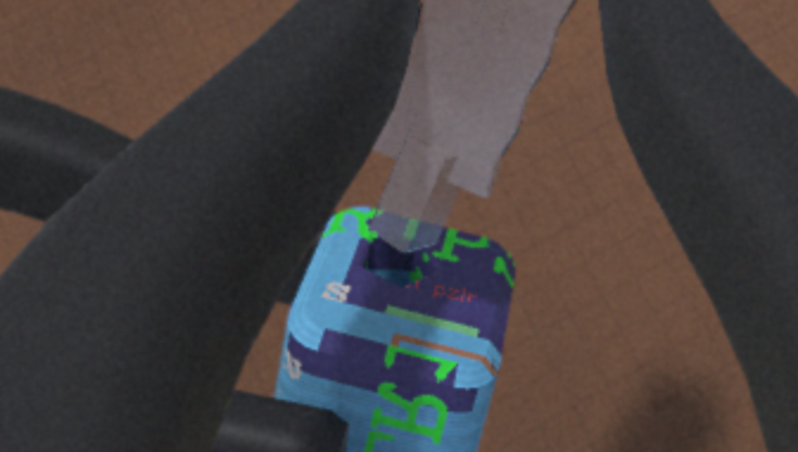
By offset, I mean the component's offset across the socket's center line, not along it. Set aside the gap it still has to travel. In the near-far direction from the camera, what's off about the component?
It's too near the camera.
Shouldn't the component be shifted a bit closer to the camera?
No
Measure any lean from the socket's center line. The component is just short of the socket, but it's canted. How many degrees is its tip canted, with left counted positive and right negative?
+9°
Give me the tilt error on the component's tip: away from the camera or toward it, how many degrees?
Toward the camera, 5°
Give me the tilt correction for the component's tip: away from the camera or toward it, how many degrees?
Away from the camera, 5°
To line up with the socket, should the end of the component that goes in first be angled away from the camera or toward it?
away
